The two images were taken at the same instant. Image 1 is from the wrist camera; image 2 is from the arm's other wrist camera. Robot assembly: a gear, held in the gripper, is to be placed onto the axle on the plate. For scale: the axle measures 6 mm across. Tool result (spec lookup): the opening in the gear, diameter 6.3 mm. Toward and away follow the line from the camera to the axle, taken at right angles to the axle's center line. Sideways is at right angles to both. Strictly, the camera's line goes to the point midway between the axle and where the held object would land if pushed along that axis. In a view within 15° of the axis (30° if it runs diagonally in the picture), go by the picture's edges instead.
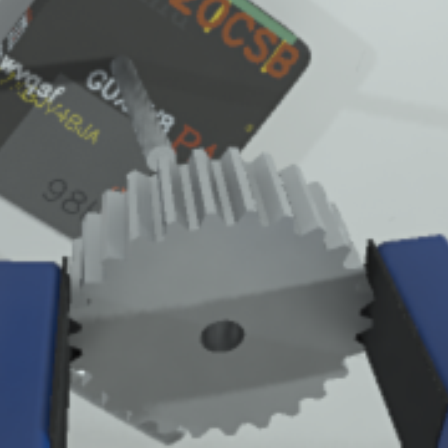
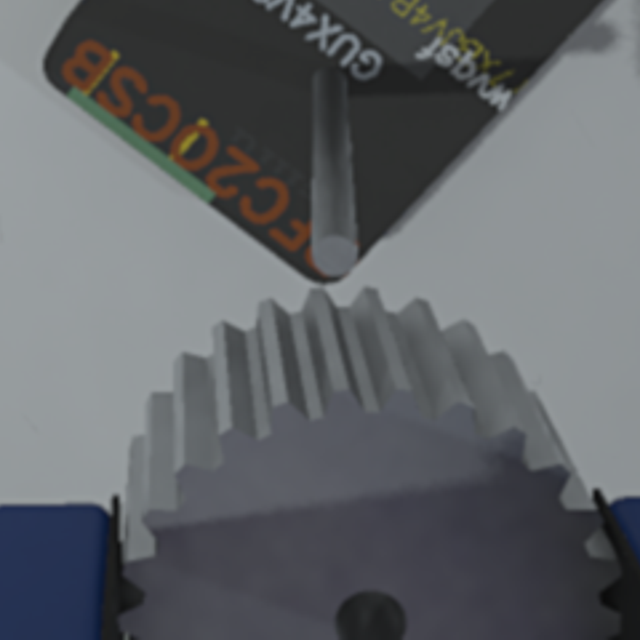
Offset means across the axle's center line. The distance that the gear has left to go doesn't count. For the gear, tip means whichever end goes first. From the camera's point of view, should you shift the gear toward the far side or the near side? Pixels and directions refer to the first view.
The far side

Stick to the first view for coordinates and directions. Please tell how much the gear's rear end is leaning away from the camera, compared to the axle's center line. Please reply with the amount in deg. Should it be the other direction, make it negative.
2

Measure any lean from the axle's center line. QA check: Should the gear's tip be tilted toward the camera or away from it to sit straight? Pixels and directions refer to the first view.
The tip should be tilted 2° away from the camera.
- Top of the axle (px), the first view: (161, 159)
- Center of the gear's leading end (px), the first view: (209, 265)
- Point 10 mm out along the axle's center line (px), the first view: (170, 180)
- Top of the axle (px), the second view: (334, 256)
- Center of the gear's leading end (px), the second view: (342, 489)
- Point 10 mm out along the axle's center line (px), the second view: (336, 297)
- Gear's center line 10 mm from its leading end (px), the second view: (357, 560)
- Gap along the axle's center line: 43.4 mm
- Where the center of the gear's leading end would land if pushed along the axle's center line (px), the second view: (335, 260)
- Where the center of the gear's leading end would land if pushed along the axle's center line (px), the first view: (161, 156)

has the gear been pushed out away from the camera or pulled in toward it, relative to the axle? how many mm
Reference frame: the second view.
pushed out away from the camera, 0.7 mm
